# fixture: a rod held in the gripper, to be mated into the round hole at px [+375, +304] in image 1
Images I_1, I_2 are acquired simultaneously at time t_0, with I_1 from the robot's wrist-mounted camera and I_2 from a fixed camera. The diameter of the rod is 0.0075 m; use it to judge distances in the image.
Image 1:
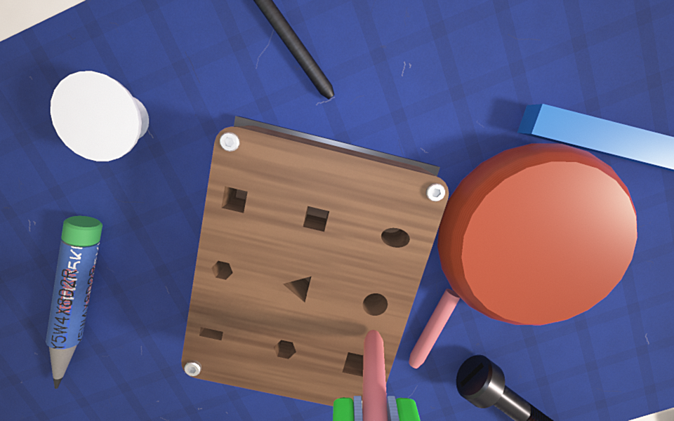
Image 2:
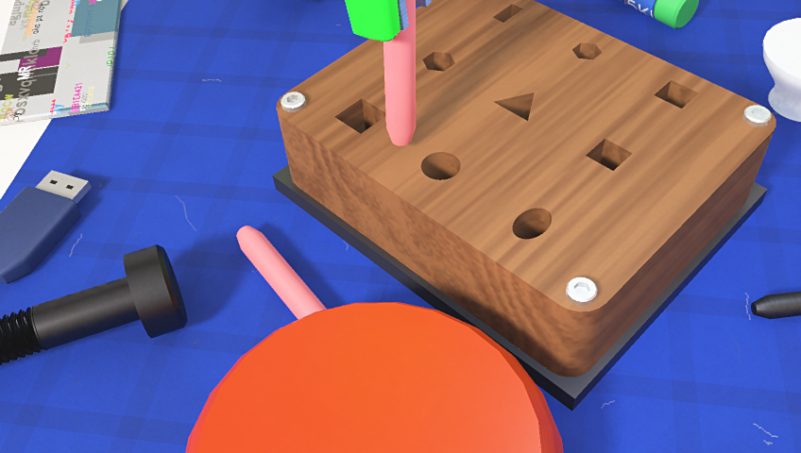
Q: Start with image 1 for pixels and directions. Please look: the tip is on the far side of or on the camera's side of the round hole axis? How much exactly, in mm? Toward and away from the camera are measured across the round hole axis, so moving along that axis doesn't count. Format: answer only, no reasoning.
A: Far side, 11.5 mm

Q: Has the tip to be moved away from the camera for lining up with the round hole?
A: No

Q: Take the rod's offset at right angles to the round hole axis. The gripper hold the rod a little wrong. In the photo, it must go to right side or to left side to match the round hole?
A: Right side

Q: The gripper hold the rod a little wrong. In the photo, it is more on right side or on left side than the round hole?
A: Left side

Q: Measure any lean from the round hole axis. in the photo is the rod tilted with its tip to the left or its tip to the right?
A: right

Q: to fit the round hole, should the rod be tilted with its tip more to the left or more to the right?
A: left
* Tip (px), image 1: [373, 335]
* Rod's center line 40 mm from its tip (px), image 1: [374, 418]
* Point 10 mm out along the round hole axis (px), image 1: [377, 318]
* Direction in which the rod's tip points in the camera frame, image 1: [0.09, -0.26, 0.96]
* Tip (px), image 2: [401, 139]
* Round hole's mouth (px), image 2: [440, 165]
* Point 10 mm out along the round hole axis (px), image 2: [440, 136]
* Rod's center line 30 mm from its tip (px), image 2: [399, 36]
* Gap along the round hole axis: 3.3 mm
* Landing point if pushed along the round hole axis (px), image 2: [401, 149]
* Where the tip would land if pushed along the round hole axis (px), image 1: [372, 330]

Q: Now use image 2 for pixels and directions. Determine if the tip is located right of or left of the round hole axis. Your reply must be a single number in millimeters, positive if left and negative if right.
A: 9.7

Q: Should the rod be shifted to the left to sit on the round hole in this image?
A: No
